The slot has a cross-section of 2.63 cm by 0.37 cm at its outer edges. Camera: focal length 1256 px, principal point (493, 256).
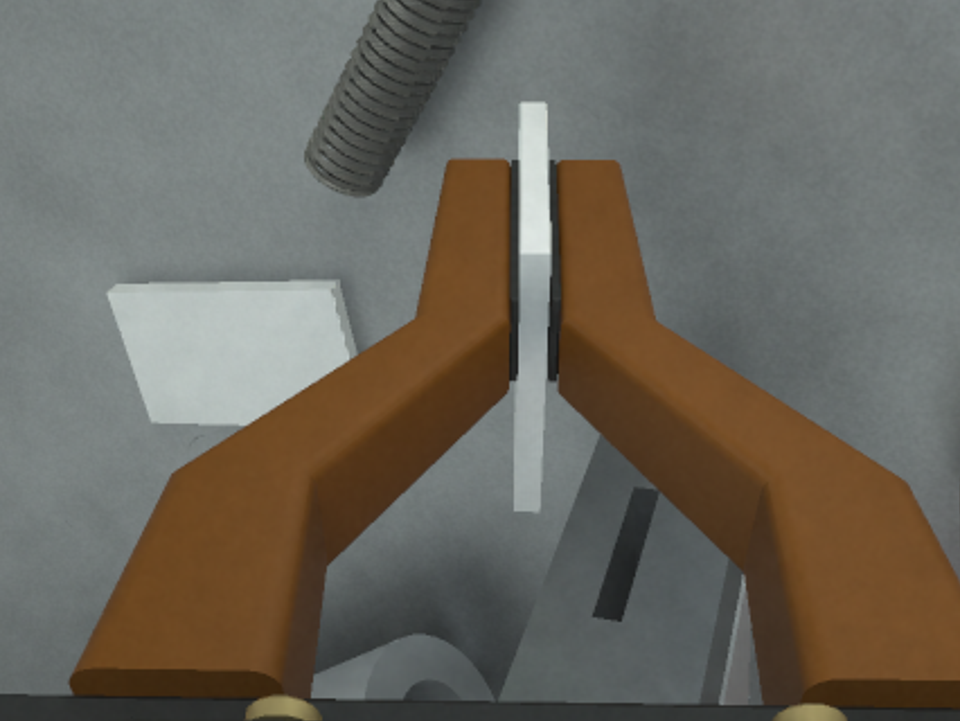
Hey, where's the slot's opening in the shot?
(628, 549)

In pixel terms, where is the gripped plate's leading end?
(526, 430)

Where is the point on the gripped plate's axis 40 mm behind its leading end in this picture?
(533, 181)

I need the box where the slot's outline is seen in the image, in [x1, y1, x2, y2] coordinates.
[591, 486, 660, 621]

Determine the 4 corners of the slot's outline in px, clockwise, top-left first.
(634, 486), (660, 490), (621, 621), (591, 617)

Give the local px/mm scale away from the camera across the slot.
5.1

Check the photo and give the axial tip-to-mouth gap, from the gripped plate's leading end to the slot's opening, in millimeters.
18.3 mm

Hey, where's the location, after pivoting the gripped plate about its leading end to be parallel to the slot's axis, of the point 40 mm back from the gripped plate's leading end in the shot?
(506, 137)

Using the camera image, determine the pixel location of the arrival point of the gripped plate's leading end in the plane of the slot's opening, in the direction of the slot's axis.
(534, 543)

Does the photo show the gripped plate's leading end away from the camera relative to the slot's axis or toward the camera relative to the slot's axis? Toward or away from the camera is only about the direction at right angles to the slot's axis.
Away

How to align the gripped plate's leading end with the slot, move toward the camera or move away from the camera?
Toward

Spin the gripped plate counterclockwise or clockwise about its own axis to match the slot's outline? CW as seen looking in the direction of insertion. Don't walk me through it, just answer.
Clockwise

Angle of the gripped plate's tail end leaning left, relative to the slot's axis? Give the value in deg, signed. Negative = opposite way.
-4

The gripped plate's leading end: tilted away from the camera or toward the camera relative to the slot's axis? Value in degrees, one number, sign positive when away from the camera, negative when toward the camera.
14

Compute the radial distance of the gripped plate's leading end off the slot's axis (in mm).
12.5 mm
